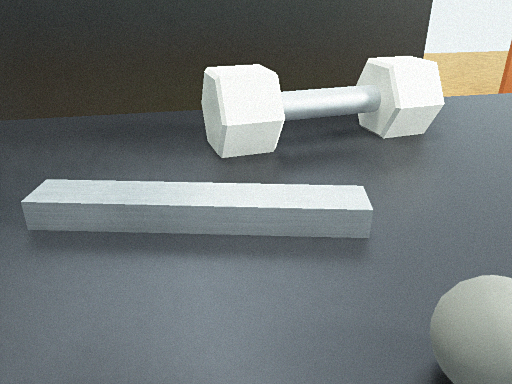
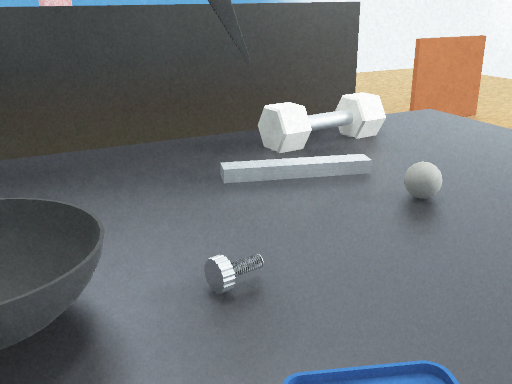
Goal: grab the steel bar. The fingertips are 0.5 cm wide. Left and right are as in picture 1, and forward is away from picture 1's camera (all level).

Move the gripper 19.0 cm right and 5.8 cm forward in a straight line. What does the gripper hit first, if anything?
Nothing
